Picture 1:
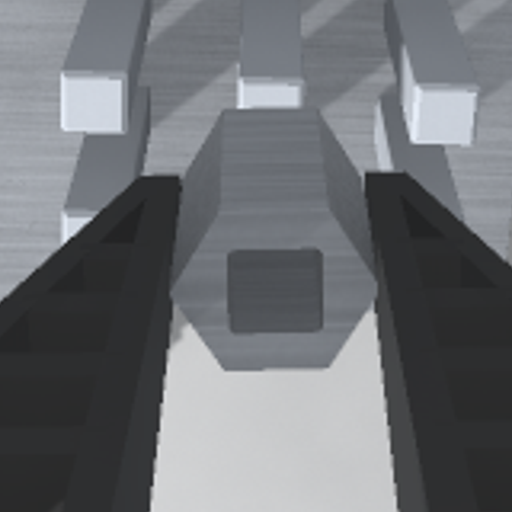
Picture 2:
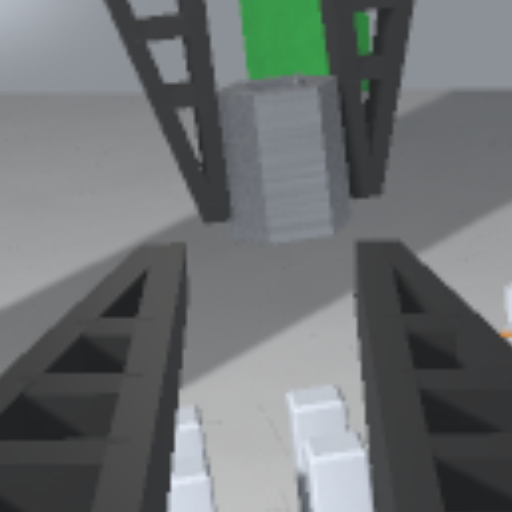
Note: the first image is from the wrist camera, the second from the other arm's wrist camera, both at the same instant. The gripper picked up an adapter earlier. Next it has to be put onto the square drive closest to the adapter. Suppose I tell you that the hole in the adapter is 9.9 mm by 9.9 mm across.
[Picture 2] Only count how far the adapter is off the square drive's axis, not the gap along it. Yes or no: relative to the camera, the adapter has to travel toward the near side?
Yes
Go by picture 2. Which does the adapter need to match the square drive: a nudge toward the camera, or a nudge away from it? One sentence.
It needs a nudge toward the camera.
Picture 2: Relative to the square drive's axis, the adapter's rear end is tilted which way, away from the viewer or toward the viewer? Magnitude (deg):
1° away
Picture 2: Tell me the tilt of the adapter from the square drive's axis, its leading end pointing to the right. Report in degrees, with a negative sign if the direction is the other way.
0
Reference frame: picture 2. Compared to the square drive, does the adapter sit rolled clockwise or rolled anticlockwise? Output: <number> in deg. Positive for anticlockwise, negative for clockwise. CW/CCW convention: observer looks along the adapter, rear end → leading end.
3
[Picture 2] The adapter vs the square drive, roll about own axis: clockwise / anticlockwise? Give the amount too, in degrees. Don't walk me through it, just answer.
3° anticlockwise
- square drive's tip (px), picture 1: [270, 110]
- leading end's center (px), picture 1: [271, 178]
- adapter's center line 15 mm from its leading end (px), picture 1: [273, 239]
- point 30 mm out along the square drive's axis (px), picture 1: [272, 212]
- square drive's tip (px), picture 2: [315, 395]
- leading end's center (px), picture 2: [291, 228]
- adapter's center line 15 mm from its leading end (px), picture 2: [282, 145]
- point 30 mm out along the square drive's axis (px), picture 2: [296, 230]
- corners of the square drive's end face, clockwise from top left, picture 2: [290, 390], [334, 384], [341, 399], [295, 406]
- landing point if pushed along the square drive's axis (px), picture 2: [309, 387]
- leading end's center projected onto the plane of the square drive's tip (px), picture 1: [269, 82]
